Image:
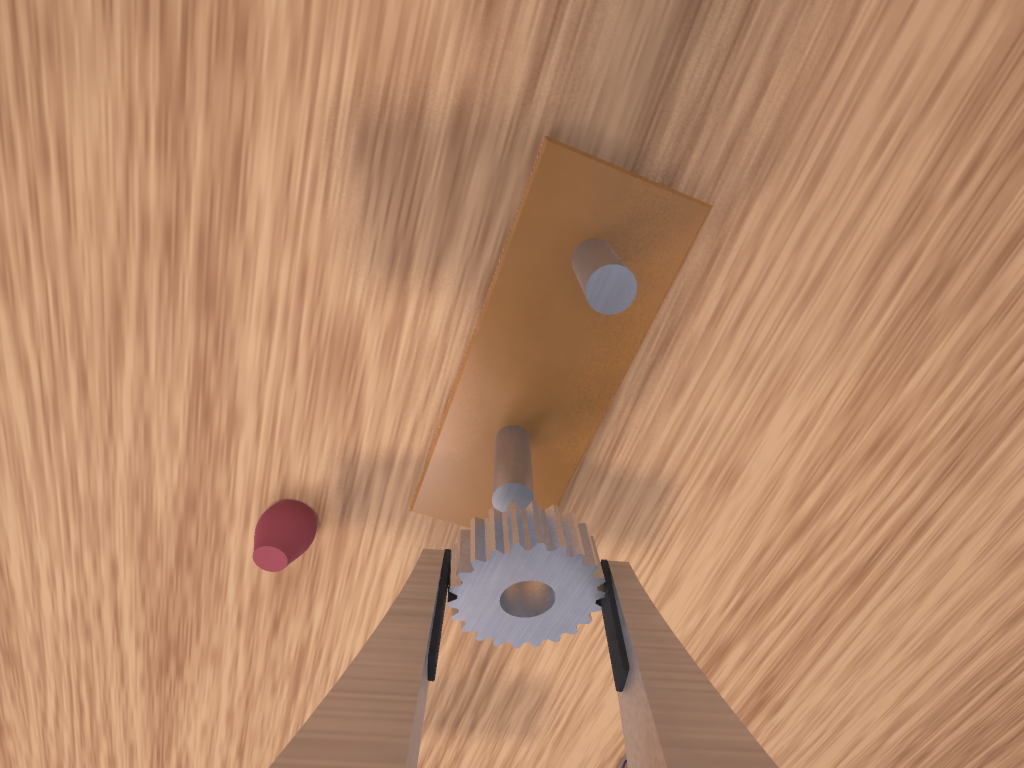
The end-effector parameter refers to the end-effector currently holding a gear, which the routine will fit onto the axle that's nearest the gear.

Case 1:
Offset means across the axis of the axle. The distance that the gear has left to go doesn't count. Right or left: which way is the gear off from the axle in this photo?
It's off to the right.
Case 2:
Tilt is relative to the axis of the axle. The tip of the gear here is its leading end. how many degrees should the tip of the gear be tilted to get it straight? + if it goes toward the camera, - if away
-4.4°
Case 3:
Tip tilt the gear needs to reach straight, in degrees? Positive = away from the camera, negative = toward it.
+4.4°
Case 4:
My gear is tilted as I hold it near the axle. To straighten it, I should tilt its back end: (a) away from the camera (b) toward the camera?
b
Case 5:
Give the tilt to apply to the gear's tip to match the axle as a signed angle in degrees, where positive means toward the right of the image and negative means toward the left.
+3.8°
